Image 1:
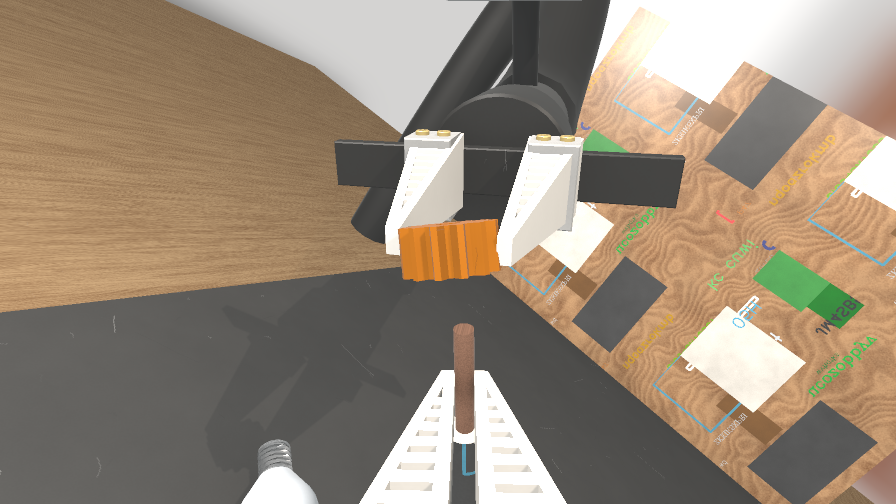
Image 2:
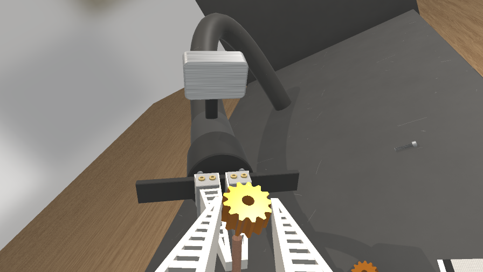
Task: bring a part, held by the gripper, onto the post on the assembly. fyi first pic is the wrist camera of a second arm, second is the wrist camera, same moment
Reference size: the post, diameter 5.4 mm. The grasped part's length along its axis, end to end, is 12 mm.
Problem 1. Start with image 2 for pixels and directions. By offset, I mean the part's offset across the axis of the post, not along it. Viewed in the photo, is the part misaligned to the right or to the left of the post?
Right
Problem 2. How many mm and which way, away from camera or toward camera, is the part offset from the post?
2.0 mm toward the camera.
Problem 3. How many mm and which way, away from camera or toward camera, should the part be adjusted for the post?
2.0 mm away from the camera.
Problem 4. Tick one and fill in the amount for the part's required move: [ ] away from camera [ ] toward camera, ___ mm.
Away from camera, 2.0 mm
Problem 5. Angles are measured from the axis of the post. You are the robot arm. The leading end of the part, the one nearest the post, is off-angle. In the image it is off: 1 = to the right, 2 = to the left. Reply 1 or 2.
2
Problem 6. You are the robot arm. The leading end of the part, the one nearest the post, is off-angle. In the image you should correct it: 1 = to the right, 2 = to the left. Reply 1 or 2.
1
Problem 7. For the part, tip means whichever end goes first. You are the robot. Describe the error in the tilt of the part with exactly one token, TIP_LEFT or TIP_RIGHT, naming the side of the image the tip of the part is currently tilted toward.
TIP_LEFT
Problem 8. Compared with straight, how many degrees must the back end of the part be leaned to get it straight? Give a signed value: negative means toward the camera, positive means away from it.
+17.7°
